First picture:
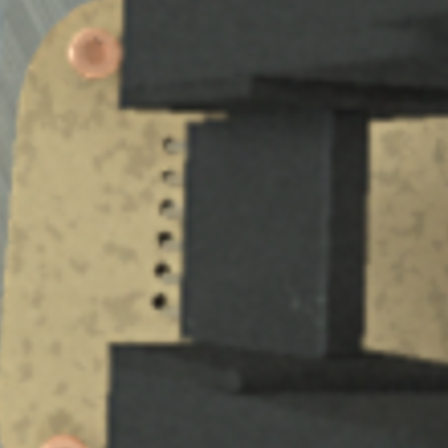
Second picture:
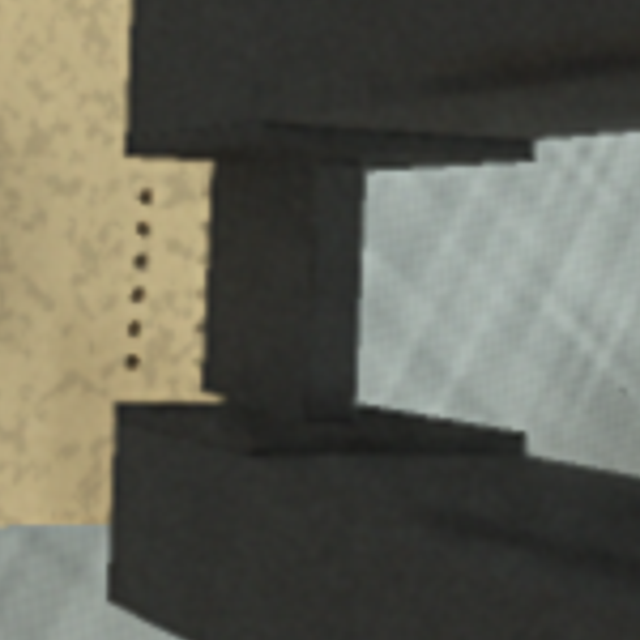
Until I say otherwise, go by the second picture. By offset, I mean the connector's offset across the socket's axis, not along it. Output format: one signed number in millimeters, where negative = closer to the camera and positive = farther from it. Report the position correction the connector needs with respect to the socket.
-1

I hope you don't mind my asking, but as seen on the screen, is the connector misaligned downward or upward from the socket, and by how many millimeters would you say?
Upward, 1 mm

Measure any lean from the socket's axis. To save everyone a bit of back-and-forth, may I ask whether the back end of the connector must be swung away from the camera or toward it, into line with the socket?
Away

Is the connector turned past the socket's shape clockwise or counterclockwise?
counterclockwise
